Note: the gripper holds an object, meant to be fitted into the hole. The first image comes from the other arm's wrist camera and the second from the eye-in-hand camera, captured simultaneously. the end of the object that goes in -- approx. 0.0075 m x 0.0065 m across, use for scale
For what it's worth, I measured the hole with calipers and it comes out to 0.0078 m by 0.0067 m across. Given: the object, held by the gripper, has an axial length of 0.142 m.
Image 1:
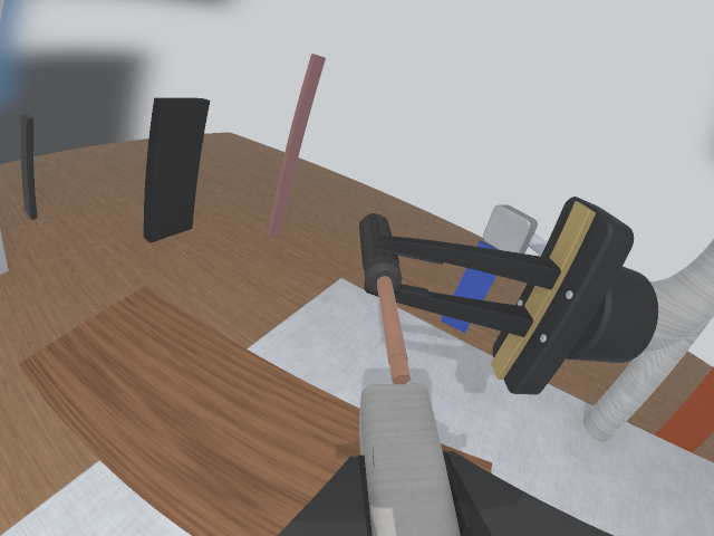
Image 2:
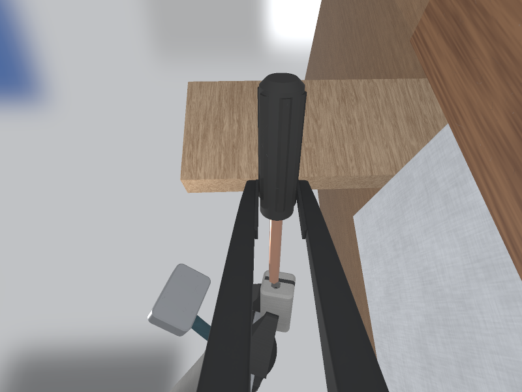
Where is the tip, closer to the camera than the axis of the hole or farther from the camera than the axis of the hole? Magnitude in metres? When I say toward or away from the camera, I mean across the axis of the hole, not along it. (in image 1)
0.0010 m closer
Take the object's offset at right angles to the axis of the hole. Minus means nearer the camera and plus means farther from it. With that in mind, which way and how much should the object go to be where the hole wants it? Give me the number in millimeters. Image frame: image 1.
+1.0 mm
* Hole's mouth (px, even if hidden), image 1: (398, 401)
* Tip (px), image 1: (401, 380)
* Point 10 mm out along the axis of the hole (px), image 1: (395, 380)
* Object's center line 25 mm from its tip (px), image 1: (393, 335)
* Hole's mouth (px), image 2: (275, 284)
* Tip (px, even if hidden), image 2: (273, 279)
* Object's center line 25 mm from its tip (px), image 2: (274, 257)
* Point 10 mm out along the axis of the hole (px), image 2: (276, 276)
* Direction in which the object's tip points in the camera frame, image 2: [0.00, 0.78, 0.63]
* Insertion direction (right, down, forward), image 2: [0.00, 0.78, 0.63]
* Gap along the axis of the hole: 0.0087 m
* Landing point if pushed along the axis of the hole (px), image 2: (273, 286)
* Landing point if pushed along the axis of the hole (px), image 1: (404, 398)
